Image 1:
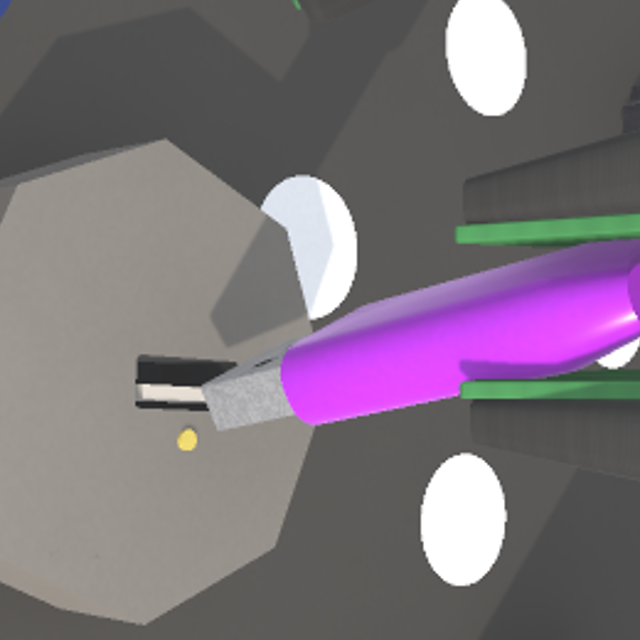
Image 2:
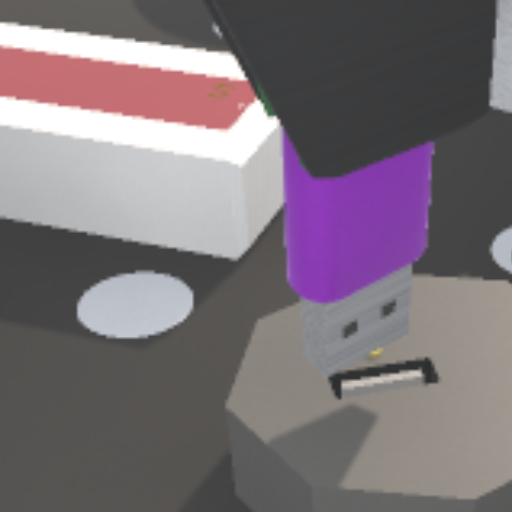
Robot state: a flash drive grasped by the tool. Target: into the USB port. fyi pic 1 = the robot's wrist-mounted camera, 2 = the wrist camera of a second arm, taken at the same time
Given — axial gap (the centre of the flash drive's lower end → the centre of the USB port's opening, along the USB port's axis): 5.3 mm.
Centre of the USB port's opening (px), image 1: [188, 384]
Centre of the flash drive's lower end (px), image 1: [250, 385]
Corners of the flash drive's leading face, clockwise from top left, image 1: [197, 387], [281, 341], [298, 384], [216, 432]
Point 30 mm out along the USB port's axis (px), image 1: [425, 384]
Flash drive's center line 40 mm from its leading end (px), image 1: [603, 298]
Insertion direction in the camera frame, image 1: [-0.69, 0.04, 0.72]
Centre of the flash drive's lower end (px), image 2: [356, 344]
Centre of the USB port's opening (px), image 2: [383, 378]
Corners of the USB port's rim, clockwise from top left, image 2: [326, 374], [429, 357], [441, 381], [336, 399]
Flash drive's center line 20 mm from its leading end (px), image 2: [358, 204]
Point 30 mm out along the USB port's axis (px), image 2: [379, 140]
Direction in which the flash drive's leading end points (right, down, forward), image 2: [-0.02, 0.62, 0.78]
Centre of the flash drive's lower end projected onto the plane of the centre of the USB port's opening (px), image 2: [357, 382]
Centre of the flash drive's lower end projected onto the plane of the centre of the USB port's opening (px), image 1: [213, 385]
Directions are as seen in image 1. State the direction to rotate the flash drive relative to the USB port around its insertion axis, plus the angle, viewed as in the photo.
clockwise, 25°
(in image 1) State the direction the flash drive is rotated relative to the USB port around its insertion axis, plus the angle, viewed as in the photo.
counterclockwise, 25°
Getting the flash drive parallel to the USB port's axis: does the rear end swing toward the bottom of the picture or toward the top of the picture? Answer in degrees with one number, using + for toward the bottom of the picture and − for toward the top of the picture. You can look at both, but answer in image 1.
9
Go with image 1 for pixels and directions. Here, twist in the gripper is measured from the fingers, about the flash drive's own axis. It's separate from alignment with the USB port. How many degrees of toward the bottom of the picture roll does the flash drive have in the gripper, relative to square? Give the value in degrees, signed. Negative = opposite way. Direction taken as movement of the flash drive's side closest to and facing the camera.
19
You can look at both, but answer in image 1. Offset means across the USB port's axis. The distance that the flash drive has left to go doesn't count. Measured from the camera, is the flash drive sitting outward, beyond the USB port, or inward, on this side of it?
Outward
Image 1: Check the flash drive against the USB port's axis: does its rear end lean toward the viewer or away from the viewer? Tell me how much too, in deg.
0°
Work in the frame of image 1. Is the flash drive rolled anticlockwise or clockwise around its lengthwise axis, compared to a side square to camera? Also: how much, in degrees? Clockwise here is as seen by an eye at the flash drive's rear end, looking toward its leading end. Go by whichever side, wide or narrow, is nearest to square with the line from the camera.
Anticlockwise, 12°
